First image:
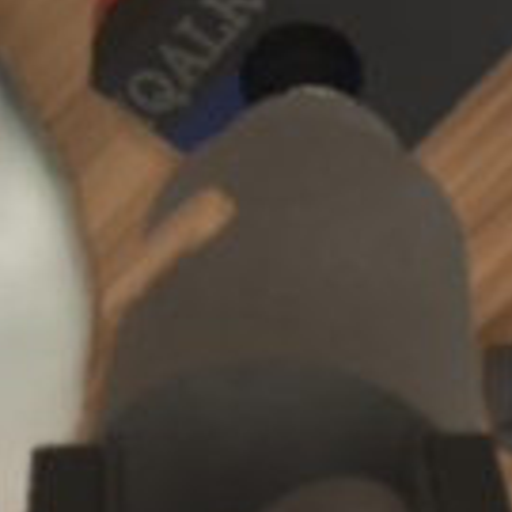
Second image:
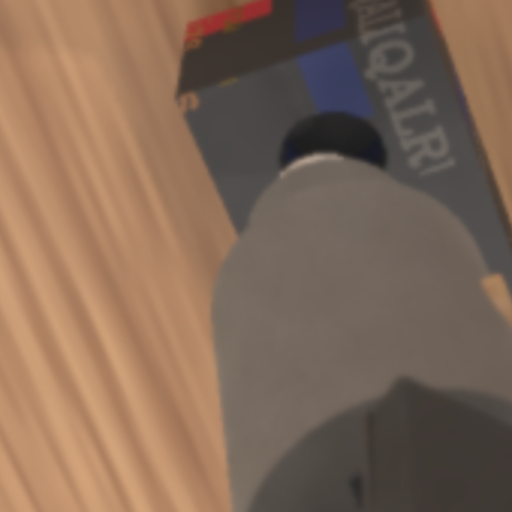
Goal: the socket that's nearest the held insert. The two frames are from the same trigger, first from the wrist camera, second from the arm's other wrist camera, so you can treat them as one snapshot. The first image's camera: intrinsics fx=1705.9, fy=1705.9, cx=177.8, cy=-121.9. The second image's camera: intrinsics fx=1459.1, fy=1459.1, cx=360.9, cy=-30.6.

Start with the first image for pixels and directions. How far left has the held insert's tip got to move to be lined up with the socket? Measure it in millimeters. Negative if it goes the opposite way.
0.3

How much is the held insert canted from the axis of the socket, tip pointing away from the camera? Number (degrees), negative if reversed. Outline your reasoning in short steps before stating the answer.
Tip at (314, 133)
50 mm back along its center line: (284, 473)
If it were straight, that would be at (385, 510)
The difference has a component of 47.4 px closer to the camera
At about 12.31 px/mm, that's 47.4 / 12.31 = 3.9 mm
Its rear end leans asin(3.9 / 50) = 4° that way, so its tip points farther from the camera
=> 4

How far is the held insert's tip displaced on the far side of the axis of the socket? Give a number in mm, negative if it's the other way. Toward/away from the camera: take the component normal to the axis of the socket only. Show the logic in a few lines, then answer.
The first image: tip at (314, 133), socket at (300, 79)
The second image: tip at (318, 193), socket at (333, 159)
Let g be the gap along the axis, d the offset away from the first image's camera, and s the offset to the right in the first image
s ≈ 0.3 mm
In the first image it looks 5.2 mm out along the axis: 0.47 g + 0.88 d = 5.2
In the second image it looks 3.6 mm out along the axis: 0.5 g - 0.33 d + 0.8 s = 3.6
Solving: g = 7.9 mm, d = 1.7 mm
=> 1.7

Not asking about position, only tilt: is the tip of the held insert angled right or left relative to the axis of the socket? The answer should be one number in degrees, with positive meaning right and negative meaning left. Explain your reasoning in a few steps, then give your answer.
Tip at (314, 133)
50 mm back along its center line: (284, 473)
If it were straight, that would be at (385, 510)
The difference has a component of 92.3 px left
At about 15.28 px/mm, that's 92.3 / 15.28 = 6.0 mm
Its rear end leans asin(6.0 / 50) = 7° that way, so its tip points right
=> 7
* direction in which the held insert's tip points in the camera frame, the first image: [0.12, -0.30, 0.95]
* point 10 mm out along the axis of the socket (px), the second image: (335, 206)
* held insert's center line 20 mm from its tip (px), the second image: (345, 286)
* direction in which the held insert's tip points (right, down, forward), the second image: [-0.15, -0.30, 0.94]
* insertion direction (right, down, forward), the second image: [-0.04, -0.39, 0.92]
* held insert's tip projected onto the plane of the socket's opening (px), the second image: (317, 157)
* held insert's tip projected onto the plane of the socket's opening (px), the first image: (307, 94)

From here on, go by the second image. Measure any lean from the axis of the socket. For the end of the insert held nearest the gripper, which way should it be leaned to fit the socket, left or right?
left

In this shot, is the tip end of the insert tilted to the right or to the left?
It's tilted to the left.
